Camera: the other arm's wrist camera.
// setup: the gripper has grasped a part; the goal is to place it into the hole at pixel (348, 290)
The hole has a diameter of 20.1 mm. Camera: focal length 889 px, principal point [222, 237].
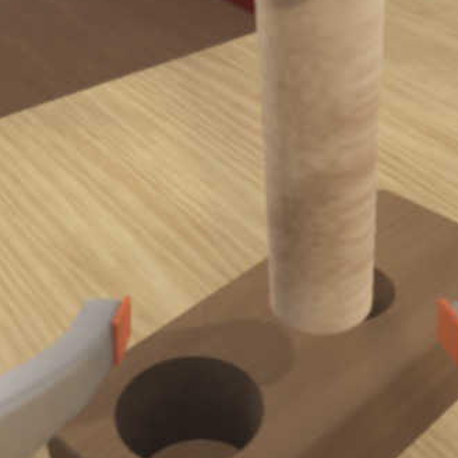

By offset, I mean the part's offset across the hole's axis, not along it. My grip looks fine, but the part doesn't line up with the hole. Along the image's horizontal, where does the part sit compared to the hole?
To the left of it.
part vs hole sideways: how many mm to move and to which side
5.5 mm, right
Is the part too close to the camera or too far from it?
Too close
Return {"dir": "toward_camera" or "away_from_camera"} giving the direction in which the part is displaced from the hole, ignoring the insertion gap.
{"dir": "toward_camera"}
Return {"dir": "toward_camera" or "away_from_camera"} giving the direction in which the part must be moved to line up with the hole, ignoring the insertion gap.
{"dir": "away_from_camera"}
